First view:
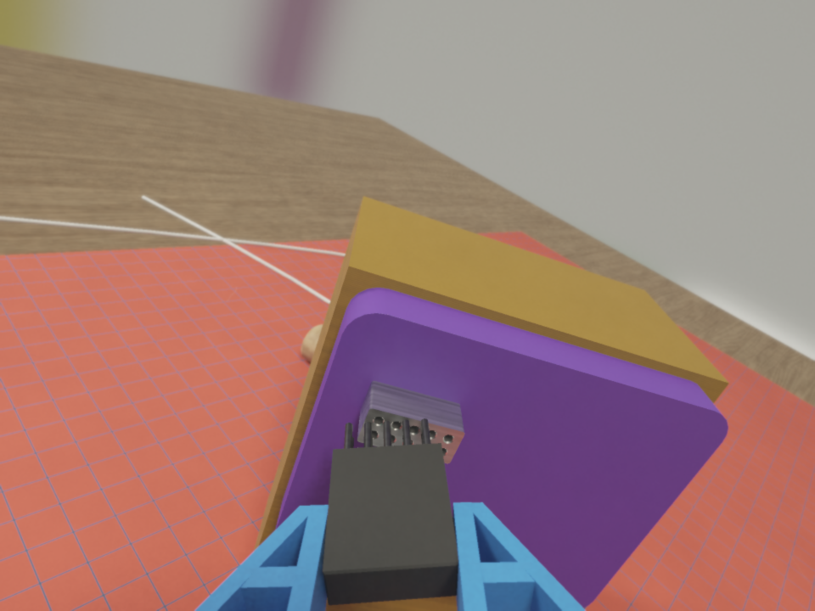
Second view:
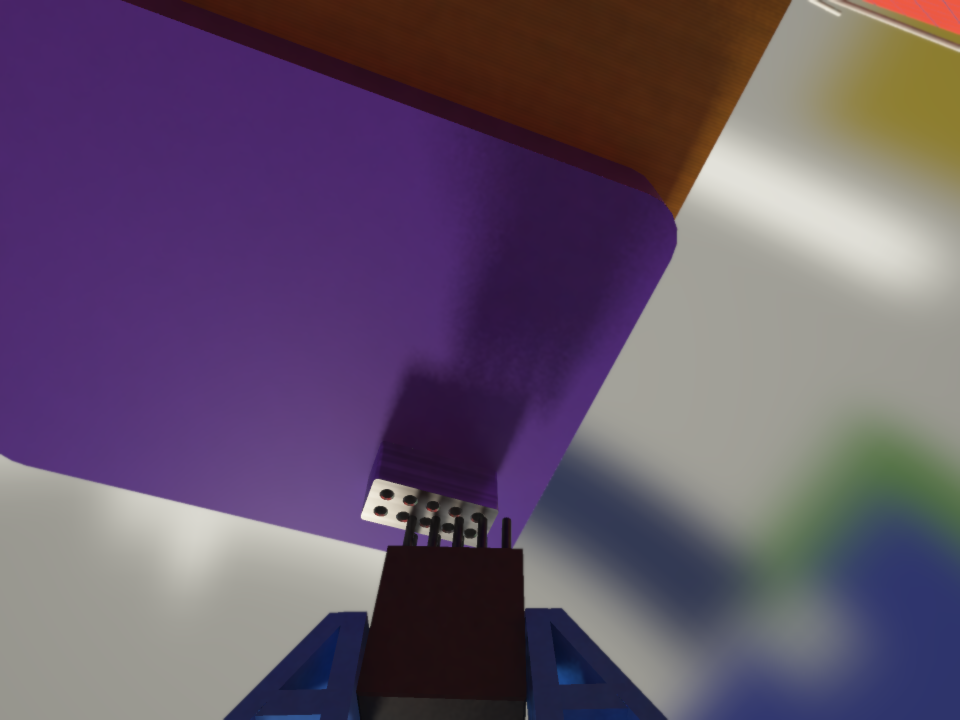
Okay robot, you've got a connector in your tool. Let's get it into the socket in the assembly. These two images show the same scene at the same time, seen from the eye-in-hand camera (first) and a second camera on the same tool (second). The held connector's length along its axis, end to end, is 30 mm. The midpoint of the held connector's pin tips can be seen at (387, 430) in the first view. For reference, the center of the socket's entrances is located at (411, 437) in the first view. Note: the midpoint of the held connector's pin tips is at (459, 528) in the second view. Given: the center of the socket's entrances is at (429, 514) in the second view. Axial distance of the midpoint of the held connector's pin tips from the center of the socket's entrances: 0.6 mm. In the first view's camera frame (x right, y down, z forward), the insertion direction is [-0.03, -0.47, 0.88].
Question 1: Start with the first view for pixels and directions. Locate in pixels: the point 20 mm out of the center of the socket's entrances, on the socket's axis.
(413, 524)
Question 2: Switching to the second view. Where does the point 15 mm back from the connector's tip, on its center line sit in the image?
(452, 609)
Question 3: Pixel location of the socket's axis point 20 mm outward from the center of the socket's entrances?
(419, 632)
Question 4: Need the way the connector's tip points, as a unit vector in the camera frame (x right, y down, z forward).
[0.04, -0.48, 0.87]
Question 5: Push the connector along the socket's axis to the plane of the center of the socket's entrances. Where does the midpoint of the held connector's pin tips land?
(459, 525)
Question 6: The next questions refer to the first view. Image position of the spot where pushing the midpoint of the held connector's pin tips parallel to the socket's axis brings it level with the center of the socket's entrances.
(387, 428)
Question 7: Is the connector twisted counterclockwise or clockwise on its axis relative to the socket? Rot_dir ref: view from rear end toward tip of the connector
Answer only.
counterclockwise
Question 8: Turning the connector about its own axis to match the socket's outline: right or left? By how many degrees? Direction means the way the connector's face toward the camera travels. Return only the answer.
20° right
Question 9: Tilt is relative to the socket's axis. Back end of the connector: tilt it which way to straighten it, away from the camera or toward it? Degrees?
Toward the camera, 3°
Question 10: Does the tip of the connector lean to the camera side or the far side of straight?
It leans to the camera side, by 3°.
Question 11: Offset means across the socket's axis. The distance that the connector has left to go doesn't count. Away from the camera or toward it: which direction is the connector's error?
Toward the camera.
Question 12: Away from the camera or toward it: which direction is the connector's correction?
Away from the camera.
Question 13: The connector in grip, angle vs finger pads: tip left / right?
left
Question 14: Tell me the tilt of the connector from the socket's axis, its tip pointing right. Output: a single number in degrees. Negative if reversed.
-3
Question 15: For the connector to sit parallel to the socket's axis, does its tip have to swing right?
yes
